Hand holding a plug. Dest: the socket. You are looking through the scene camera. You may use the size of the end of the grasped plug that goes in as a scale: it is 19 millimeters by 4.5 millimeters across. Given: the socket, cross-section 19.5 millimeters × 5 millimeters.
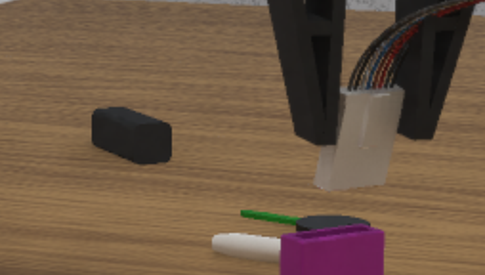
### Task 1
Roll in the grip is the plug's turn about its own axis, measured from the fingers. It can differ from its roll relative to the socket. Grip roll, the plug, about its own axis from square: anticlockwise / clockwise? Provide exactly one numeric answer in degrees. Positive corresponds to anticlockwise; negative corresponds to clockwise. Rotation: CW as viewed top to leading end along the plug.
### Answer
20

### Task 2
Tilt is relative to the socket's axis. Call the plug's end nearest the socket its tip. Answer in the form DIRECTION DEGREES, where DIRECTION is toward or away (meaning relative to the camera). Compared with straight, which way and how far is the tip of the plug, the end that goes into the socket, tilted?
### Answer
away 6

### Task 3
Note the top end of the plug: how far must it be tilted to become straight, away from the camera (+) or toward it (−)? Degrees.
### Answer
6°

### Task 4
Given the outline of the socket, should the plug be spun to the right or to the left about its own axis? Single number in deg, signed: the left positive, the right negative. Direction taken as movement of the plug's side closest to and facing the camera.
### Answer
9

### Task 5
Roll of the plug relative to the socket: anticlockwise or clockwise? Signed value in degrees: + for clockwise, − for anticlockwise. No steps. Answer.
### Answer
-9

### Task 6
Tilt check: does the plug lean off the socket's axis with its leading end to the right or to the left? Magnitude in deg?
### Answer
10° left

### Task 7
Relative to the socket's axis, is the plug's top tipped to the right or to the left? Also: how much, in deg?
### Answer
10° right
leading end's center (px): (349, 185)
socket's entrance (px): (332, 232)
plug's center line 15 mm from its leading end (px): (362, 123)
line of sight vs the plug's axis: 73°
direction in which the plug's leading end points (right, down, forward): [-0.15, 0.94, 0.29]
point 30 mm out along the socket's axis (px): (335, 103)
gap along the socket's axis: 11 mm
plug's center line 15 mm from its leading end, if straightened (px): (350, 120)
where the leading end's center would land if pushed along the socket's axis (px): (347, 232)
